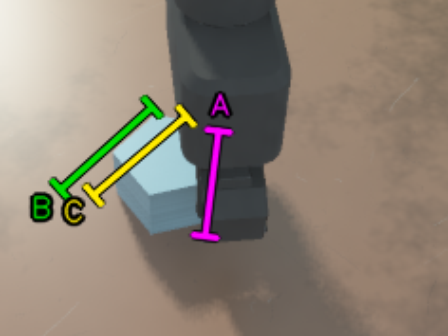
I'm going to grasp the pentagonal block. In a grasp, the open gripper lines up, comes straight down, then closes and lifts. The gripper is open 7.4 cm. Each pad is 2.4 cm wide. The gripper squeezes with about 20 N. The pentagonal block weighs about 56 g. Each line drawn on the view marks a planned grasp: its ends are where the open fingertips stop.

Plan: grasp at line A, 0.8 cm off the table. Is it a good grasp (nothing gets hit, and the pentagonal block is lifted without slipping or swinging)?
Yes.
